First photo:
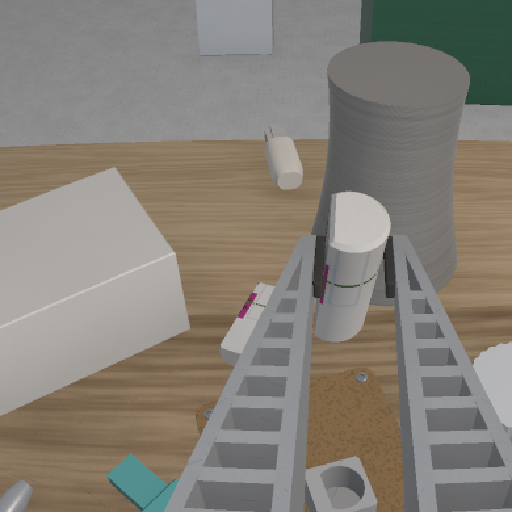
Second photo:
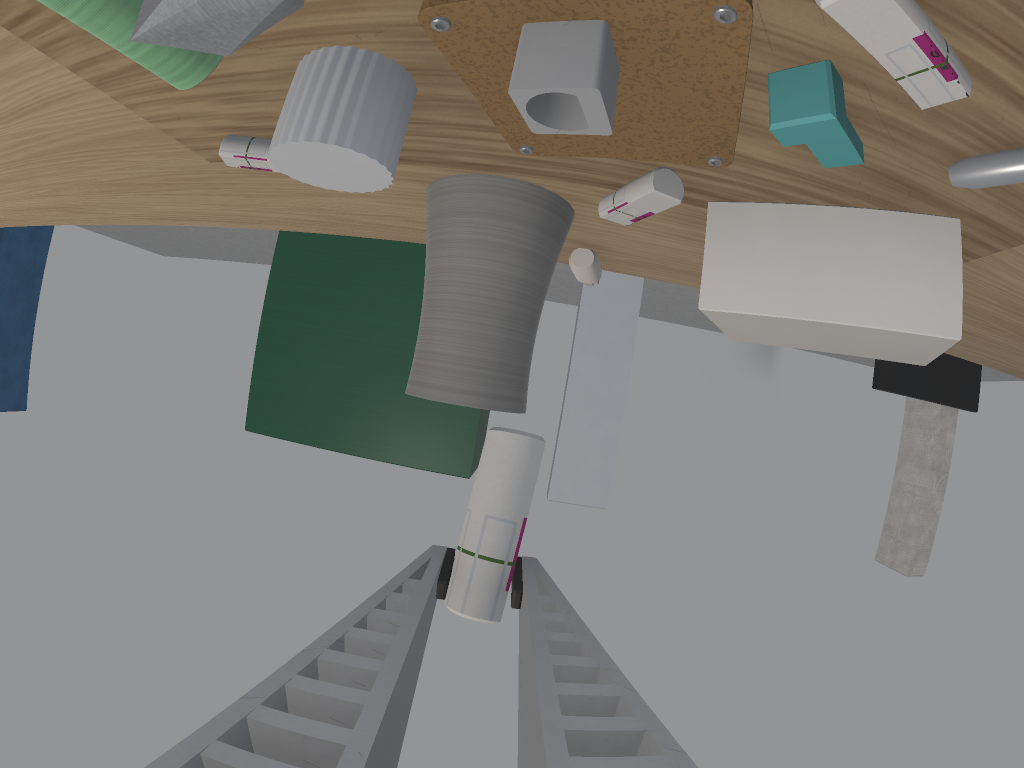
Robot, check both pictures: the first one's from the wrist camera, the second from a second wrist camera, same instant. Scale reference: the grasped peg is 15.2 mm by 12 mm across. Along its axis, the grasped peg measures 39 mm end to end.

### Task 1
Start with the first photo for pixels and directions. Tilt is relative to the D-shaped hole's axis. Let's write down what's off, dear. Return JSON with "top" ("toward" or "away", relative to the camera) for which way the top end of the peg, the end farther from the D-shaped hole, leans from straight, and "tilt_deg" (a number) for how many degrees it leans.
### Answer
{"top": "toward", "tilt_deg": 12.5}
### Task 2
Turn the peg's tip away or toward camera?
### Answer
toward
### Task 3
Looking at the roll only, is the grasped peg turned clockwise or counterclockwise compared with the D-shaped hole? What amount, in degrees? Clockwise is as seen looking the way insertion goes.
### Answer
19.5° clockwise
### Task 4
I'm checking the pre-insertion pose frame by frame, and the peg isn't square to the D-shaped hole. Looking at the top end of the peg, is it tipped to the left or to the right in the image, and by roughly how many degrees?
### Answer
To the right, about 5.1°
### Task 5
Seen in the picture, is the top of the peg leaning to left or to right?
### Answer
right
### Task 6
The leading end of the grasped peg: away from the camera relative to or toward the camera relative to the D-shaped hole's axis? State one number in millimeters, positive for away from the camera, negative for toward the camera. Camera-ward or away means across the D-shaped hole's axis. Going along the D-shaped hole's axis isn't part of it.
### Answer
11.8
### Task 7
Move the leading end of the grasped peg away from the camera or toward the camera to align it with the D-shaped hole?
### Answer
Toward
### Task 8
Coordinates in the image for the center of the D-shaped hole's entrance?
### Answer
[339, 487]
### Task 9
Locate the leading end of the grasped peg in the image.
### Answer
[333, 315]
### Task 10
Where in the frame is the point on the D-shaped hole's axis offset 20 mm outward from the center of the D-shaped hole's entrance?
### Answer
[341, 456]
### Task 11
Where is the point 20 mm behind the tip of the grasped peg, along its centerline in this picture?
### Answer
[342, 271]
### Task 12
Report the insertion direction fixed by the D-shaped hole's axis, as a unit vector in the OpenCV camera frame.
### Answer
[-0.06, 0.76, 0.65]
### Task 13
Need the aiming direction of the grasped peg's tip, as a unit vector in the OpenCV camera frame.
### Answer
[-0.14, 0.59, 0.79]
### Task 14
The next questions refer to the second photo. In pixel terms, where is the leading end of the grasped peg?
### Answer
[523, 435]
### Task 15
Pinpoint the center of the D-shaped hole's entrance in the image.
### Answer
[562, 112]
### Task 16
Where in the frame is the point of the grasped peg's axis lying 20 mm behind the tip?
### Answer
[500, 527]
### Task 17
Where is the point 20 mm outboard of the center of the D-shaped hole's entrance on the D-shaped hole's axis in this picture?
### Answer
[548, 197]
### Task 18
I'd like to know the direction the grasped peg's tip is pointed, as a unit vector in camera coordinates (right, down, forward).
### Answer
[0.24, -0.95, 0.22]
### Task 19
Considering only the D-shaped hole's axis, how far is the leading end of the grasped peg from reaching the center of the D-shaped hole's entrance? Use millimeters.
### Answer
67.8 mm
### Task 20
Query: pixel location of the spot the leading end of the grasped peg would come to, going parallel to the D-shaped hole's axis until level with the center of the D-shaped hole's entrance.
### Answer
[571, 140]
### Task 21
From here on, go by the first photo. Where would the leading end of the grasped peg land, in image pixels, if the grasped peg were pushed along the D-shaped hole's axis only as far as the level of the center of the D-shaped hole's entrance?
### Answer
[330, 455]
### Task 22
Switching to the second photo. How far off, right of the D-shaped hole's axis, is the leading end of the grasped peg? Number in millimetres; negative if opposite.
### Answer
2.8
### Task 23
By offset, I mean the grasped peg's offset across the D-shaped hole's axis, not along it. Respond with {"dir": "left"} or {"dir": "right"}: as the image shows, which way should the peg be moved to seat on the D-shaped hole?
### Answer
{"dir": "left"}
